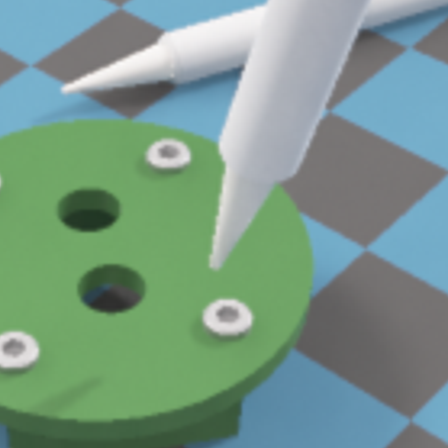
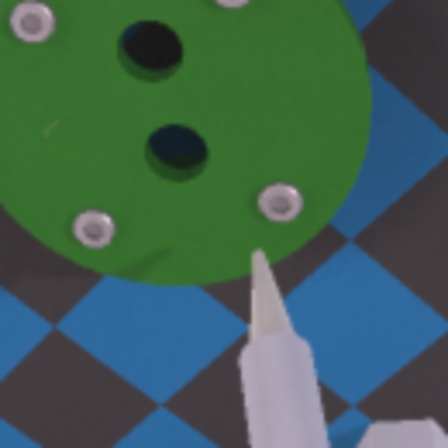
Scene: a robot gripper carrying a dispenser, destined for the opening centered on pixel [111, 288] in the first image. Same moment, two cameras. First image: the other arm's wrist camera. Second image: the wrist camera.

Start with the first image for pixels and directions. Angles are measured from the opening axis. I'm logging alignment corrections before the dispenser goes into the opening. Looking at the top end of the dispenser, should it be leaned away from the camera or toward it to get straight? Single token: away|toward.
away
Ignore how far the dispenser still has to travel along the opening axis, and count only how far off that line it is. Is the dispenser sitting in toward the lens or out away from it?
in
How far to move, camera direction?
7.9 mm away from the camera.
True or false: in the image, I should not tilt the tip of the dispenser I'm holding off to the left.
True
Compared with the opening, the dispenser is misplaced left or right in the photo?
Right
